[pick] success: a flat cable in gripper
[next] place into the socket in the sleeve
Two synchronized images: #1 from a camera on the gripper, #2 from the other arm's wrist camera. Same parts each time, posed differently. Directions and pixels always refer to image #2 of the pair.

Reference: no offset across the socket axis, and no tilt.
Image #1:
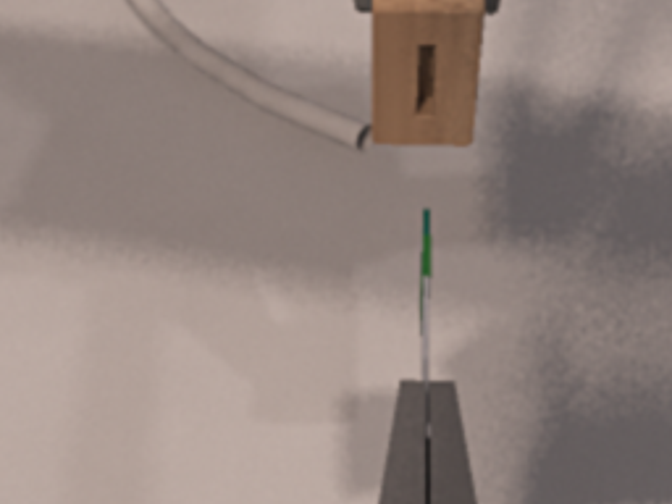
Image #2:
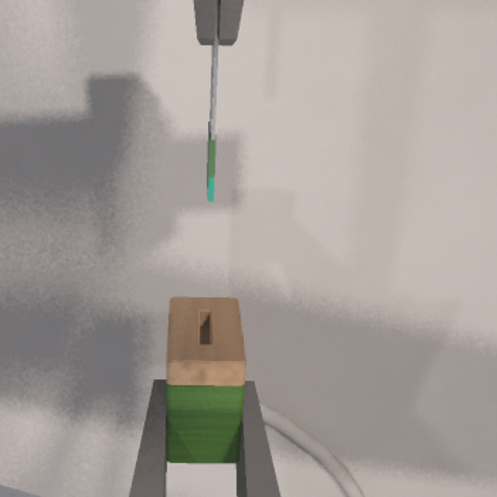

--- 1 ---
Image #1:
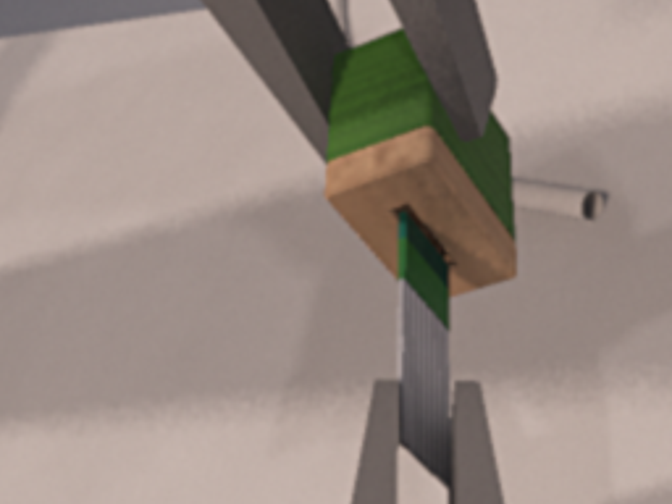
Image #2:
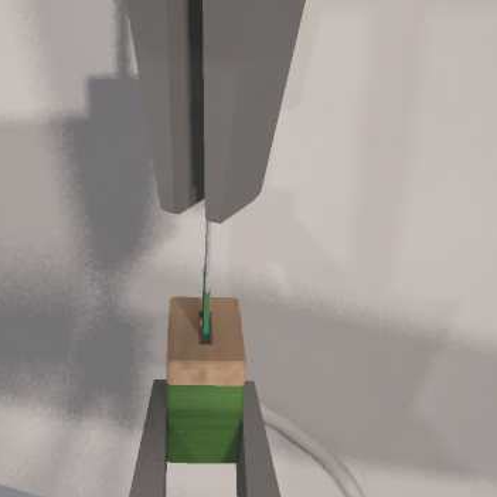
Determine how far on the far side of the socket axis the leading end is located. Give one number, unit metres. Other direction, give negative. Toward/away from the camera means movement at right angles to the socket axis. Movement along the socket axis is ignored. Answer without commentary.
-0.0001
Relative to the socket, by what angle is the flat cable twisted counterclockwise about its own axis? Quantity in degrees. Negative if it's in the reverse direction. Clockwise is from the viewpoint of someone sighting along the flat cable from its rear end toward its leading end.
0
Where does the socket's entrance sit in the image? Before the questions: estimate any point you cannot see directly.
[205, 326]
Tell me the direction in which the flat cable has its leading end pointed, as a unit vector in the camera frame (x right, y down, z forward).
[-0.02, 0.85, 0.53]
